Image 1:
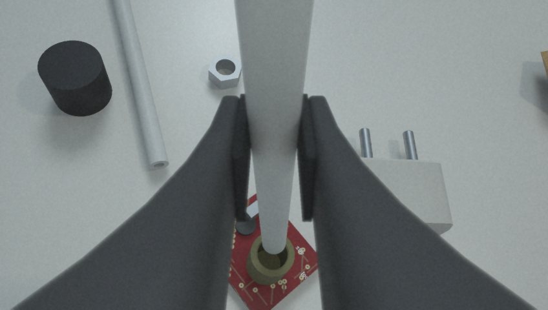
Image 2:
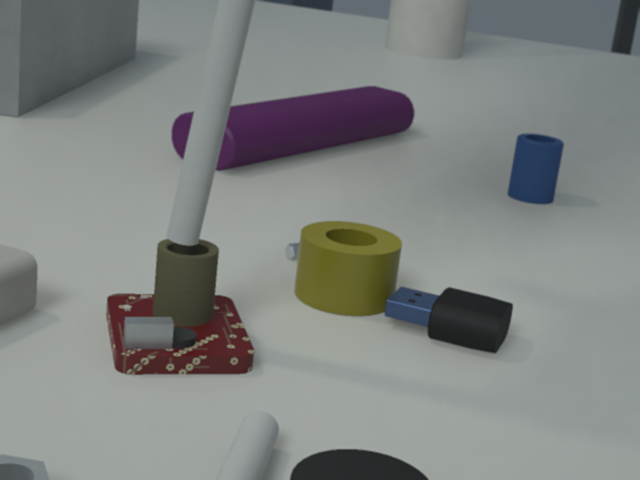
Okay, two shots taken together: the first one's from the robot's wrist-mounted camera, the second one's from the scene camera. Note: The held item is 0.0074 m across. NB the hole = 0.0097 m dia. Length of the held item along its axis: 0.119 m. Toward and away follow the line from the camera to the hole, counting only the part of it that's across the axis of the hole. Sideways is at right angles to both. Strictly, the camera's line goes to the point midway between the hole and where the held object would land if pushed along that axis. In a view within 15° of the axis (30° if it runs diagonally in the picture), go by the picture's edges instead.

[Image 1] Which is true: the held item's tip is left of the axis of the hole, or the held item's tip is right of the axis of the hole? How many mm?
left, 1.5 mm
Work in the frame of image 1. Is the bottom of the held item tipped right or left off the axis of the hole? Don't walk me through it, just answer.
right
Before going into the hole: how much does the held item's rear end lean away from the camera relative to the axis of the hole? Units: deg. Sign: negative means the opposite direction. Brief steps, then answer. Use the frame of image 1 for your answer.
Bottom at (274, 242)
50 mm back along its center line: (274, 189)
If it were straight, that would be at (307, 182)
The difference has a component of 21.7 px toward the camera
At about 4.41 px/mm, that's 21.7 / 4.41 = 4.9 mm
Its rear end leans asin(4.9 / 50) = 6° that way, so its bottom points away from the camera
=> -6
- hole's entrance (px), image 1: (272, 253)
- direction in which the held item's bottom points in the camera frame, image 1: [0.00, 0.41, 0.91]
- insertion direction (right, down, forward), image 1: [-0.14, 0.43, 0.89]
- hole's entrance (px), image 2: (188, 247)
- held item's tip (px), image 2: (182, 238)
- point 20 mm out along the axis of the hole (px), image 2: (195, 163)
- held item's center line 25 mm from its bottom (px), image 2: (206, 135)
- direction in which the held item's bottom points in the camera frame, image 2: [-0.25, 0.91, 0.34]
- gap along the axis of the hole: 2.9 mm
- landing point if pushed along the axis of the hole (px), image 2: (181, 250)
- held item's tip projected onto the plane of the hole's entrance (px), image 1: (272, 244)
